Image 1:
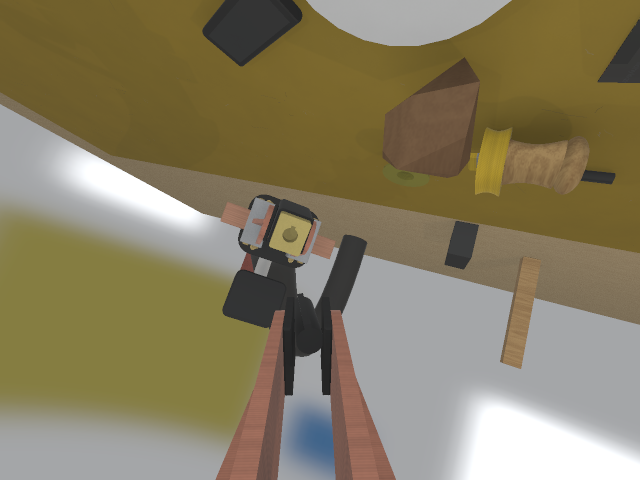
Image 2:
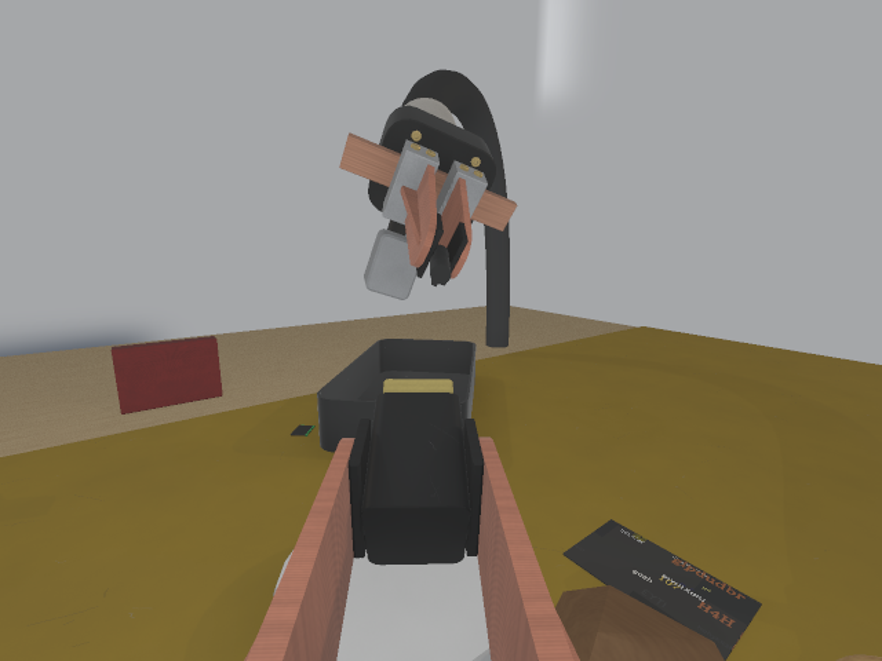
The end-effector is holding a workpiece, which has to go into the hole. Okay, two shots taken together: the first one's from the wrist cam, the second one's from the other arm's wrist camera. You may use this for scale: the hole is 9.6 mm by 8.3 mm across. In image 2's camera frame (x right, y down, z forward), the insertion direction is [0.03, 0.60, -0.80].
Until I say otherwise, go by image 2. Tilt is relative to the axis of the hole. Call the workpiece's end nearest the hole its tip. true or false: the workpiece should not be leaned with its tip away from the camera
false

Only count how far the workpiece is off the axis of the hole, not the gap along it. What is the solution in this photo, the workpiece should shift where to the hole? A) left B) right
A

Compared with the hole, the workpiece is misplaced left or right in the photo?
Right

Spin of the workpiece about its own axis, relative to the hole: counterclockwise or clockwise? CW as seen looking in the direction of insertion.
Counterclockwise

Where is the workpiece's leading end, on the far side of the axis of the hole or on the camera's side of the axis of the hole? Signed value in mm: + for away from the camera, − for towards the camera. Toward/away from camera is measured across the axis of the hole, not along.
-6.9

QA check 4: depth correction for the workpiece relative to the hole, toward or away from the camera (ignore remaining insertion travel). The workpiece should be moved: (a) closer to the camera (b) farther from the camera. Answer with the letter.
b
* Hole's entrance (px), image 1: (290, 235)
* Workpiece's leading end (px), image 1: (302, 306)
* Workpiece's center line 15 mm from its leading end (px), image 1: (306, 325)
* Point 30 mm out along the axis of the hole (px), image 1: (289, 254)
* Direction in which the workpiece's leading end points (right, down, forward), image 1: [-0.15, -0.17, 0.97]
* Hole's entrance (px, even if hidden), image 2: (418, 406)
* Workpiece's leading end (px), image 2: (440, 274)
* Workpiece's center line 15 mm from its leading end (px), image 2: (439, 261)
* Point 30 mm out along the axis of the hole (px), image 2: (419, 338)
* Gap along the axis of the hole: 59.6 mm
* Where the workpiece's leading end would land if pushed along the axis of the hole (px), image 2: (447, 387)
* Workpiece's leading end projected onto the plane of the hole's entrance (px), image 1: (298, 251)

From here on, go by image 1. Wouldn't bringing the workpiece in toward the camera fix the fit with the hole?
Yes

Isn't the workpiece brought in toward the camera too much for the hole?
No
